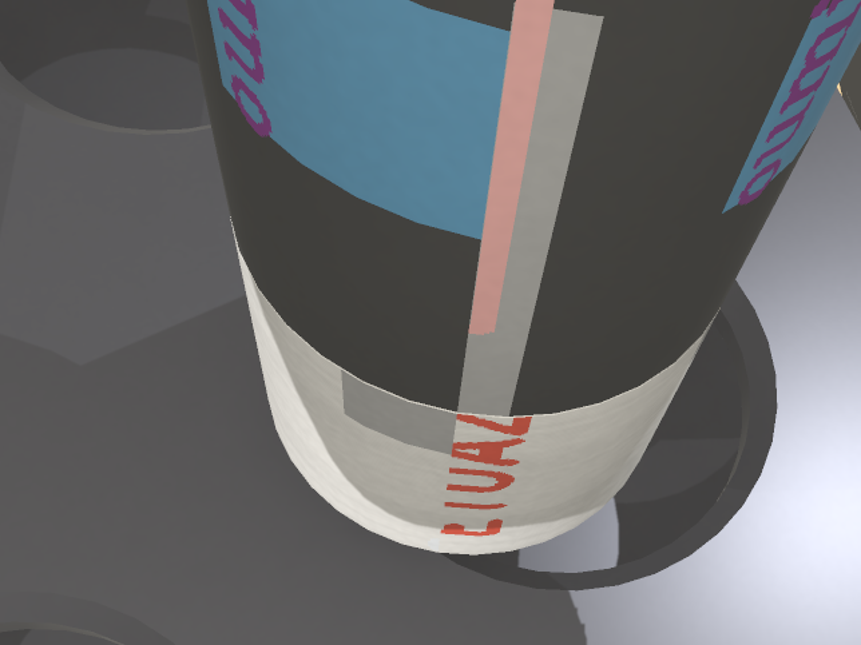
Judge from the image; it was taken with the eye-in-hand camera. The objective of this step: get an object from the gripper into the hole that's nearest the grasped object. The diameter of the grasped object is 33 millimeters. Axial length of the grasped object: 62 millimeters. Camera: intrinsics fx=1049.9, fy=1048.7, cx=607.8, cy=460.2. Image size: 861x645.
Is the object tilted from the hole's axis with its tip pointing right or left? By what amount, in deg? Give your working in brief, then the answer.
Tip at (467, 374)
30 mm back along its center line: (503, 134)
If it were straight, that would be at (471, 161)
The difference has a component of 28.3 px right
At about 16.84 px/mm, that's 28.3 / 16.84 = 1.7 mm
Its back end leans asin(1.7 / 30) = 3° that way, so its tip points left
=> left, 3°
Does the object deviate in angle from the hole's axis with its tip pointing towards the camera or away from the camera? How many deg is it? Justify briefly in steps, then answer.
If it were straight, the object would be seen about 25° from end-on
It's seen about 29° from end-on
Its back end leans 29 - 25 = 4° away from the camera, so its tip points towards the camera
=> towards, 4°
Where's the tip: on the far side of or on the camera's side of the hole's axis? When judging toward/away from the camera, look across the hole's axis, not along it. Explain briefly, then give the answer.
Tip at (467, 374), hole at (564, 376)
Gap along the axis ≈ 1.6 mm
Pushed straight in, it lands at (467, 382)
Its miss has a component of 18.4 px towards the camera
Scale that way ≈ 10.31 px/mm
Offset = 18.4 / 10.31 = 1.8 mm
=> camera's side
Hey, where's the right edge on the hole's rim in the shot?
(755, 399)
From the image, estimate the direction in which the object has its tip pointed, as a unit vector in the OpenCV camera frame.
[-0.19, 0.41, 0.89]
